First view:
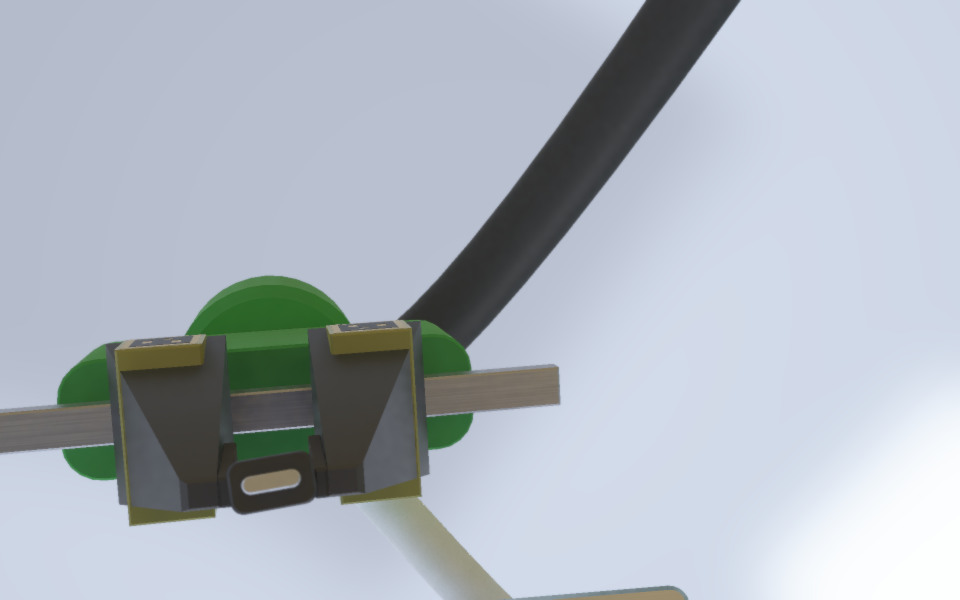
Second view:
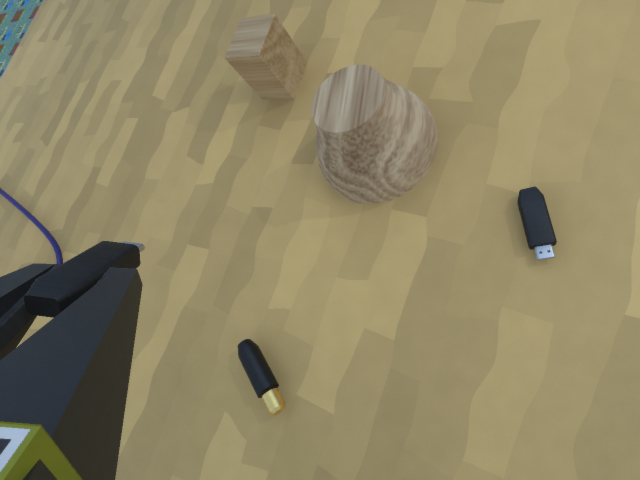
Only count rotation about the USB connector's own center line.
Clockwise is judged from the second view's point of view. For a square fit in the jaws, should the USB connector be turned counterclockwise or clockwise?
counterclockwise
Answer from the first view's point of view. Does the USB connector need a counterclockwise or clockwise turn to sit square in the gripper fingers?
clockwise
